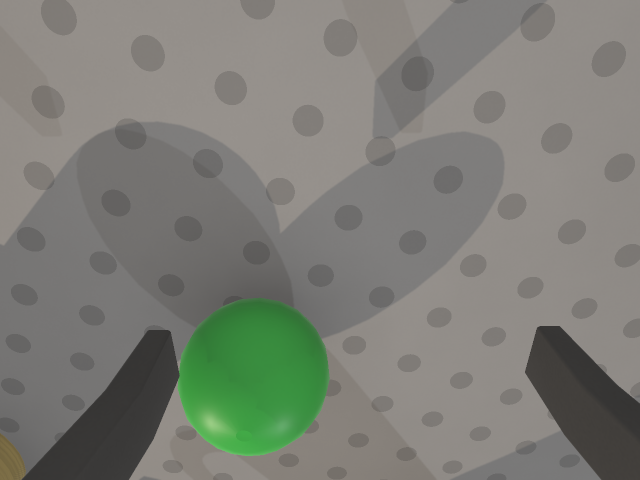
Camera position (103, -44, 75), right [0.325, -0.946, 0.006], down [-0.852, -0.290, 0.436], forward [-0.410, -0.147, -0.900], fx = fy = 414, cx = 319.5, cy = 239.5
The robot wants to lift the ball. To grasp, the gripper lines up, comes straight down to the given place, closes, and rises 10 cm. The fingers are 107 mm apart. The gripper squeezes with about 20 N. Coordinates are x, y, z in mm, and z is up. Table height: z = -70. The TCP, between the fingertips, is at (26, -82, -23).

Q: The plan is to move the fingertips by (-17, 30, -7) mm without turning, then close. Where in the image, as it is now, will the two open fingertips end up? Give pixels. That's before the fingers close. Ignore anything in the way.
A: (79, 357) and (411, 353)

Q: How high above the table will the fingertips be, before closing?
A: 41 mm

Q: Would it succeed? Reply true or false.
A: false

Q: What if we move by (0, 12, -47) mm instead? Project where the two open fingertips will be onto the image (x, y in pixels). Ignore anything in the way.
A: (182, 266) and (449, 263)

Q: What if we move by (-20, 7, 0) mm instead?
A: (142, 394) and (478, 391)

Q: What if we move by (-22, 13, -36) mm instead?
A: (160, 324) and (430, 322)

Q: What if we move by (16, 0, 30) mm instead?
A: (146, 393) and (634, 388)
